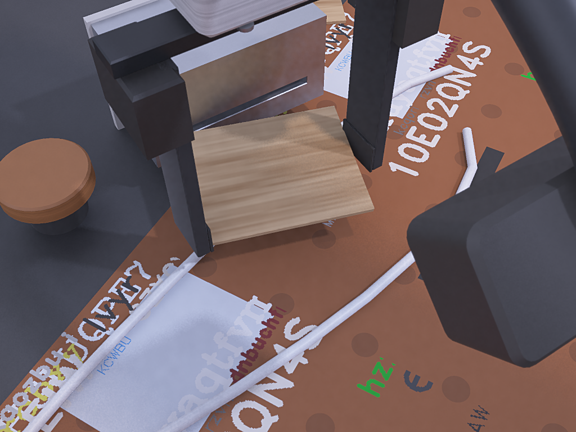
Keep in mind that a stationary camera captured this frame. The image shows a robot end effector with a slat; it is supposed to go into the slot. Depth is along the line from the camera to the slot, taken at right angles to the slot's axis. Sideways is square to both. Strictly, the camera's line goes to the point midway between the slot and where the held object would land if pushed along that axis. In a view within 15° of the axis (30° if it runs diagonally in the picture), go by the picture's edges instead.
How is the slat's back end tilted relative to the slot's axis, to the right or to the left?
left
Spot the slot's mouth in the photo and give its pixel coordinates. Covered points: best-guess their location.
[241, 108]
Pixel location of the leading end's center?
[259, 120]
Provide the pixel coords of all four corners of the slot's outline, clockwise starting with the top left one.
[170, 135], [306, 76], [306, 83], [171, 141]
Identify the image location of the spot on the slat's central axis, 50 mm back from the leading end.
[290, 218]
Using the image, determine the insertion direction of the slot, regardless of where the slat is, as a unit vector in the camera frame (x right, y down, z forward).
[-0.53, -0.66, 0.52]
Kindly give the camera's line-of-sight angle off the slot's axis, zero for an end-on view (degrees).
49 degrees
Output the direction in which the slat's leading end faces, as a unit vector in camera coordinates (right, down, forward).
[-0.26, -0.83, 0.49]
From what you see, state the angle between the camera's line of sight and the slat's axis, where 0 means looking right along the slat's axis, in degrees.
52 degrees
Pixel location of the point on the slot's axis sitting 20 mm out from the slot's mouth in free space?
[265, 135]
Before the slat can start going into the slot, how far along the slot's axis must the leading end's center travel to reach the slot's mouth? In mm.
11.1 mm
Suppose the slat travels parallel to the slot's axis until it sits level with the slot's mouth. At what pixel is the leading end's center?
[246, 105]
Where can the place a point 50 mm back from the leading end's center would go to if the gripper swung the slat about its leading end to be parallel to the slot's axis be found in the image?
[326, 196]
